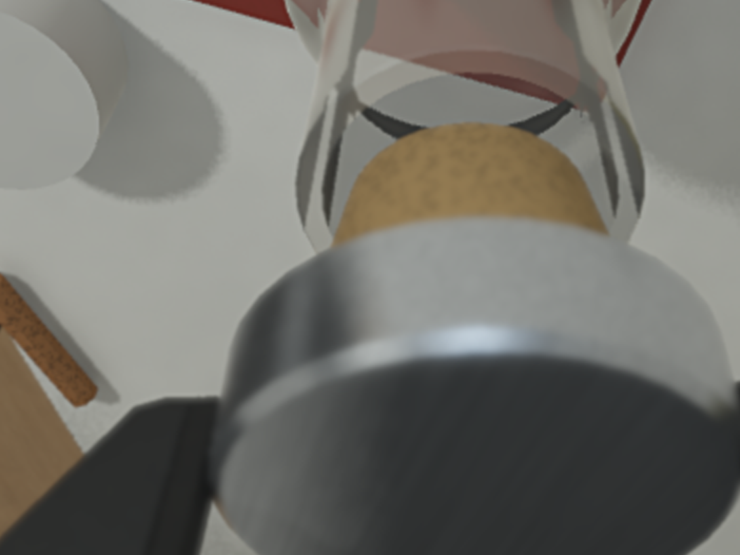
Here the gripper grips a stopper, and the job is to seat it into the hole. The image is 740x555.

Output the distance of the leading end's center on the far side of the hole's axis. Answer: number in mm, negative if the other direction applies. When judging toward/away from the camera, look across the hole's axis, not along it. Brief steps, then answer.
Leading end at (468, 218), hole at (470, 204)
Gap along the axis ≈ 2.5 mm
Pushed straight in, it lands at (468, 202)
Its miss has a component of 1.8 px closer to the camera
Scale that way ≈ 7.97 px/mm
Offset = 1.8 / 7.97 = 0.2 mm
So: -0.2
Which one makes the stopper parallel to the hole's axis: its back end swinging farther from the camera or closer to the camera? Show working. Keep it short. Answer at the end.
If it were straight, the stopper would be seen about 38° from end-on
It's seen about 45° from end-on
Its back end leans 45 - 38 = 7° farther from the camera, so its leading end points closer to the camera
So: closer
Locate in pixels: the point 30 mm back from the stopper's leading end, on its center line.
(480, 492)
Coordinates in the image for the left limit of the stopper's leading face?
(348, 222)
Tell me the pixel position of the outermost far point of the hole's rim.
(473, 311)
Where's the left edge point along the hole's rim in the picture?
(323, 208)
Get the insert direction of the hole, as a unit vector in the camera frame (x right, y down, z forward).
[-0.01, -0.65, 0.76]
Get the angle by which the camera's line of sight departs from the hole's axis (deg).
37 degrees
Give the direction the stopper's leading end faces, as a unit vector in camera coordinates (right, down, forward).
[-0.02, -0.74, 0.68]
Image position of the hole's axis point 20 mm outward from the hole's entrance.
(474, 347)
